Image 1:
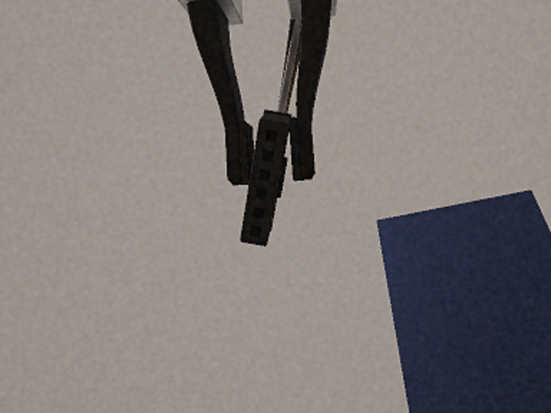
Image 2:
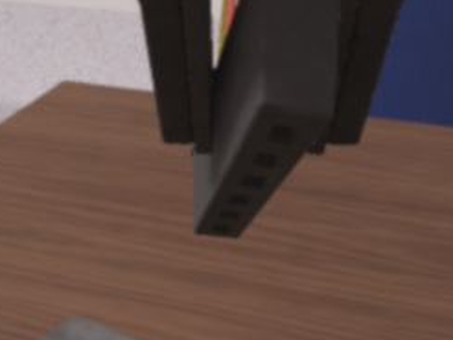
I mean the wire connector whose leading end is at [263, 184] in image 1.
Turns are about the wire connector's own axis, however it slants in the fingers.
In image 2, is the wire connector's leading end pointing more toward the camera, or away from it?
toward

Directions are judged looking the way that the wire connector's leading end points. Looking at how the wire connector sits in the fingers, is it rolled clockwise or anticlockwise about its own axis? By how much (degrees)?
anticlockwise, 15°
